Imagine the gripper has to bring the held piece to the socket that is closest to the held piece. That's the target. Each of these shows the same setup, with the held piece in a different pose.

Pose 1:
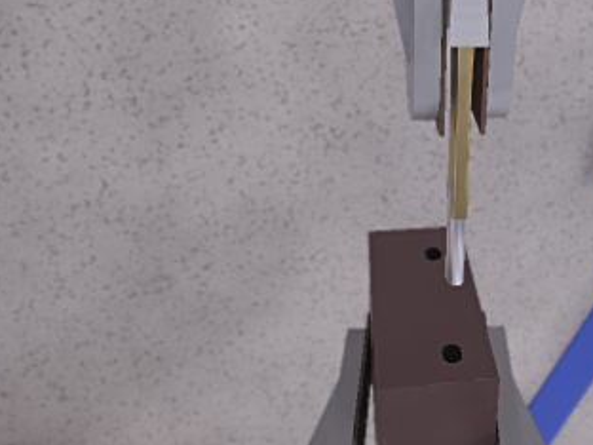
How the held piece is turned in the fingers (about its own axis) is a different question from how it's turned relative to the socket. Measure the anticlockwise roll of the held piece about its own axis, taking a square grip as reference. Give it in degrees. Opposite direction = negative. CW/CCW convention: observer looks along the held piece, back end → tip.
0
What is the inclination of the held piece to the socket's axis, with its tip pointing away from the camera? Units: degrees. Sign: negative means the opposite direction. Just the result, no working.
0
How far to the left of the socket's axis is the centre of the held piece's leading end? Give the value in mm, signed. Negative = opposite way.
0
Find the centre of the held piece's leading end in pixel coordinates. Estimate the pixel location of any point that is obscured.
(454, 278)
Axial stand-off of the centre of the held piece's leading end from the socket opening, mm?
14 mm

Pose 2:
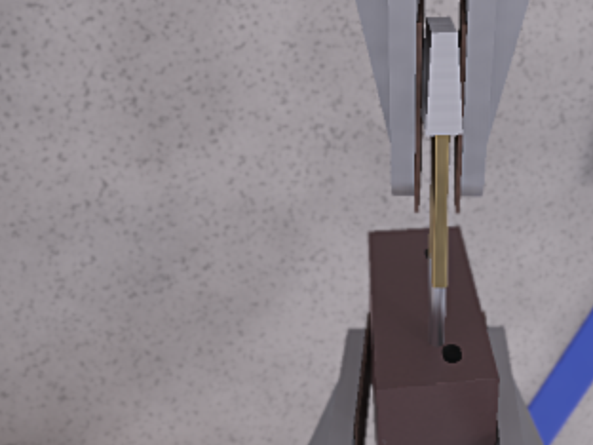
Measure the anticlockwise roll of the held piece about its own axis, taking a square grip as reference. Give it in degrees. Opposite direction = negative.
7
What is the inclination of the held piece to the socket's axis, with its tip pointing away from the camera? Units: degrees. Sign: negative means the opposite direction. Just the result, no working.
-1
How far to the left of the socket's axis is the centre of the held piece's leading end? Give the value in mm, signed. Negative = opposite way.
2
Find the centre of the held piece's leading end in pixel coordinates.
(436, 339)
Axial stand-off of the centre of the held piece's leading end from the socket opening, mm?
0 mm

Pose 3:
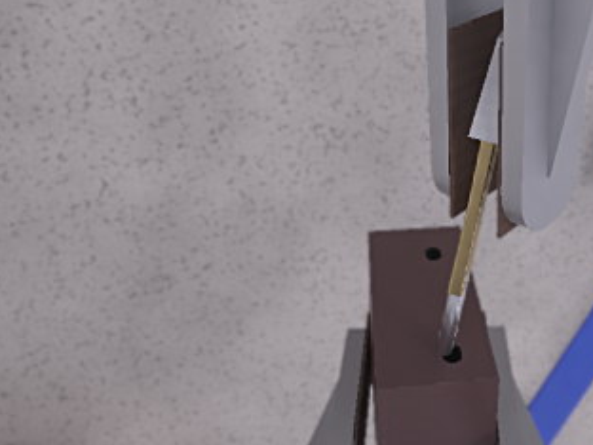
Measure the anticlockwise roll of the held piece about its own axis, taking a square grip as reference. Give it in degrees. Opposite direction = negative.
26
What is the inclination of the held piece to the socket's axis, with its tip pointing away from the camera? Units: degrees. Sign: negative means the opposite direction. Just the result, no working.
-2
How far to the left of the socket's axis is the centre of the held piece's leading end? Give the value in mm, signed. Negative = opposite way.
1
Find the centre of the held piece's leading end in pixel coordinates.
(444, 348)
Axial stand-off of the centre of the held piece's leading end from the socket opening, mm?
0 mm

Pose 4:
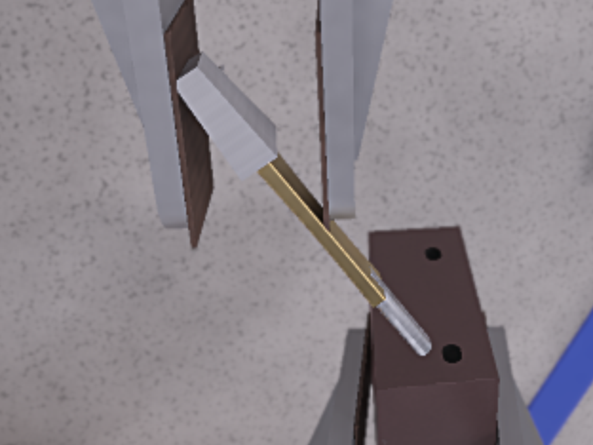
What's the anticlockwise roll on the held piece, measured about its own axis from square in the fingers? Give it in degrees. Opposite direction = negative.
6
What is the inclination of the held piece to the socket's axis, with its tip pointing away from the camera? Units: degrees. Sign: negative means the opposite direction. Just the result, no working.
3
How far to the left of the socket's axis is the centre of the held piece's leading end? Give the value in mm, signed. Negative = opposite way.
4
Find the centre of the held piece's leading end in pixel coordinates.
(424, 346)
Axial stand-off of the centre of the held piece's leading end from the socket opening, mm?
6 mm
